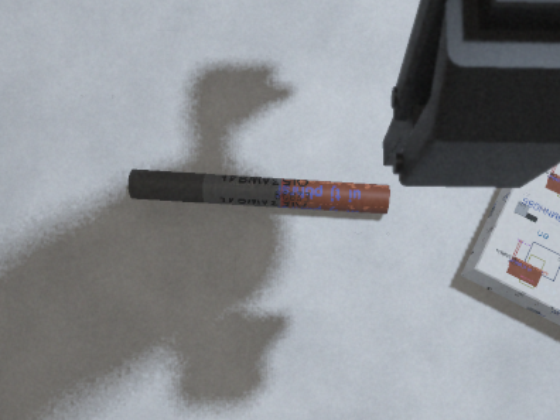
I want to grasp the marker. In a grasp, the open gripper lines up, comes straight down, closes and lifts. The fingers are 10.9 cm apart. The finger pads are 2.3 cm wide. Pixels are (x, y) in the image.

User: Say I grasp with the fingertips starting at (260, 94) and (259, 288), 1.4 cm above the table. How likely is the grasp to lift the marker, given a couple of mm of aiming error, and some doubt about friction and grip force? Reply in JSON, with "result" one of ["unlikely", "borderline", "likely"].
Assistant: {"result": "borderline"}
